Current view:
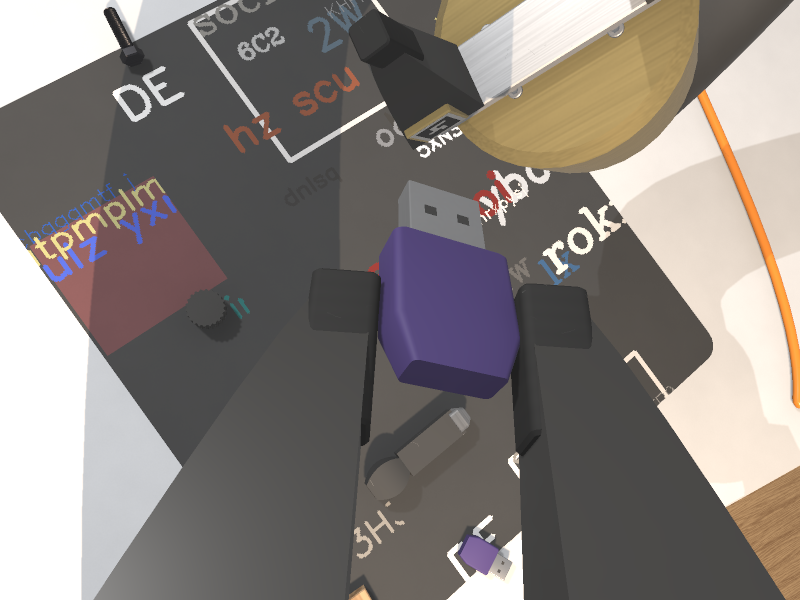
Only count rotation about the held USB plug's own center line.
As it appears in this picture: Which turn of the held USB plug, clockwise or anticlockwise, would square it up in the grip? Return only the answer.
anticlockwise

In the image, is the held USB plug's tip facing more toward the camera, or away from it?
away
